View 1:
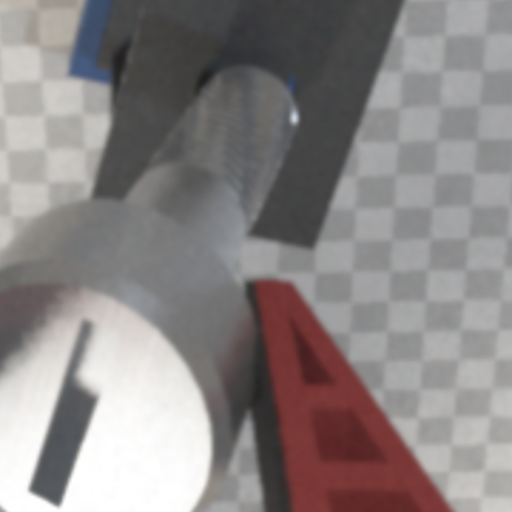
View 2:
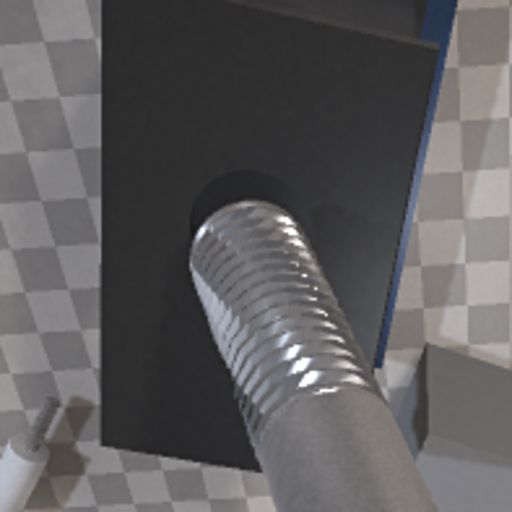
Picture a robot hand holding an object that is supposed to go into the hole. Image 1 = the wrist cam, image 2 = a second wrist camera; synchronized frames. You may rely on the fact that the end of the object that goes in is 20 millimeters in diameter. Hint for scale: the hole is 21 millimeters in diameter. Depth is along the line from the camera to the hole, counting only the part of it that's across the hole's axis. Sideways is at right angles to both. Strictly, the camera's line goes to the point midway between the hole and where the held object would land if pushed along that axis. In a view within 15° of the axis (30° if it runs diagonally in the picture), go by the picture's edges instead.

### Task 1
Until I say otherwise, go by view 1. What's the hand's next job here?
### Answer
Swing the object's tail end 16° to the right and 13° away from the viewer, pivoting on its leading end. Then push it straight in.

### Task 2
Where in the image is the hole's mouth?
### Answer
(245, 94)

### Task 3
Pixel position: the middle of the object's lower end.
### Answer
(248, 110)

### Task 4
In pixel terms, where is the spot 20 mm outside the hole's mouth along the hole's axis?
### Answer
(256, 149)

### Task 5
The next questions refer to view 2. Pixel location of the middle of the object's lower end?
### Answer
(248, 253)

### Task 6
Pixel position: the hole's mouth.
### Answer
(252, 233)

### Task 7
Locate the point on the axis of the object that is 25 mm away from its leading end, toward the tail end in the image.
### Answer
(285, 342)

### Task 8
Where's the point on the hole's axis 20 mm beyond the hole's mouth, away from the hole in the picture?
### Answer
(237, 286)

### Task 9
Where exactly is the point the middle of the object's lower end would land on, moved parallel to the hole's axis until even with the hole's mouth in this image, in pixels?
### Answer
(253, 236)

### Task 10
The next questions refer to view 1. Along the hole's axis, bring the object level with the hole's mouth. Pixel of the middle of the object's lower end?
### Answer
(245, 92)
